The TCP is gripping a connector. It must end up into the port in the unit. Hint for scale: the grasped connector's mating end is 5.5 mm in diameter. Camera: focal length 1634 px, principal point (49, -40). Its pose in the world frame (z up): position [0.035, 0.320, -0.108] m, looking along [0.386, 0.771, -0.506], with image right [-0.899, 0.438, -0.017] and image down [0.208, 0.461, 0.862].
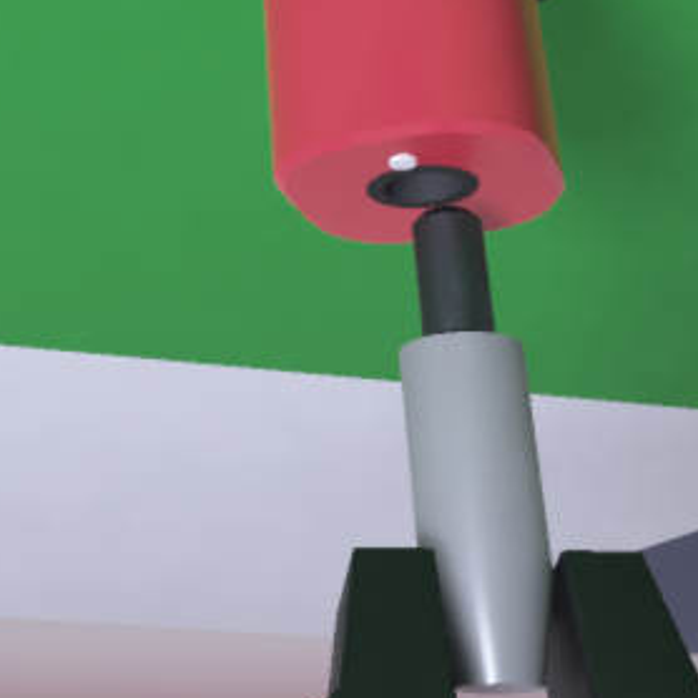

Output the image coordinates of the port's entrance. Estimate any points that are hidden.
(422, 187)
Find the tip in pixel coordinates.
(445, 215)
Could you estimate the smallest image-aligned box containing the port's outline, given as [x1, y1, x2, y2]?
[383, 171, 462, 201]
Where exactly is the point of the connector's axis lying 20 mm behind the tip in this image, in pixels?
(474, 470)
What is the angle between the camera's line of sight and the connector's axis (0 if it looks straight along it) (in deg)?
69°
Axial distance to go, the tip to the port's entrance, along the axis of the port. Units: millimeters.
2 mm
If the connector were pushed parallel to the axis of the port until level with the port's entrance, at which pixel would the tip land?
(443, 193)
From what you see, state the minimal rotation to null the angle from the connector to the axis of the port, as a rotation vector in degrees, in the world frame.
[0, 0, 0]
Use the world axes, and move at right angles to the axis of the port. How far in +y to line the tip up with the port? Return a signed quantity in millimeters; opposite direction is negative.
-2
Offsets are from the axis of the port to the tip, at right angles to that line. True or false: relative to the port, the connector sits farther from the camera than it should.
True
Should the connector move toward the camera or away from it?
toward
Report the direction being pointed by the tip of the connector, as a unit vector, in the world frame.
[0.00, 0.00, -1.00]
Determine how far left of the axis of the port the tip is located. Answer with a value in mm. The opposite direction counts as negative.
-2
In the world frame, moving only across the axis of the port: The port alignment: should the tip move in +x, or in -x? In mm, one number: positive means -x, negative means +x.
-1
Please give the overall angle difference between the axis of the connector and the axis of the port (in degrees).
0°
